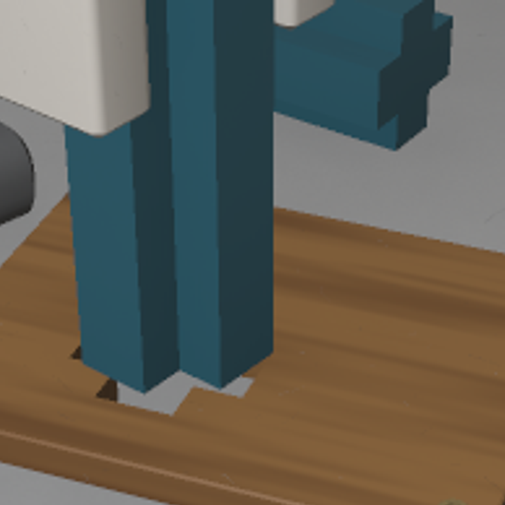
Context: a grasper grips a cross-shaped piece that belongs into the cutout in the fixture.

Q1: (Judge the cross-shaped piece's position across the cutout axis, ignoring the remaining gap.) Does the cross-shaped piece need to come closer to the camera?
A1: No.

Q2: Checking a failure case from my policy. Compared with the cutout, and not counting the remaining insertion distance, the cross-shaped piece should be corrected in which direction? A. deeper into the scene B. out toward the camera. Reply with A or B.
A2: A

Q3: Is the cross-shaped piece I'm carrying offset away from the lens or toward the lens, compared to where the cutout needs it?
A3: It's offset toward the lens.

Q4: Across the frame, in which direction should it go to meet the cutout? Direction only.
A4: left

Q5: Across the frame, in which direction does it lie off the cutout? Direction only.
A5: right

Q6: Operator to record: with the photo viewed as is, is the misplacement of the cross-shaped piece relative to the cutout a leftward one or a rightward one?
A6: Rightward

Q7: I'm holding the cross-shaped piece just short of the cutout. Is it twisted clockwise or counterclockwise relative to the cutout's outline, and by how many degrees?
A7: Clockwise, 18 degrees.

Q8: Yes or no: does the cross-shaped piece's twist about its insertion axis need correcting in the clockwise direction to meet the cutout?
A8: No
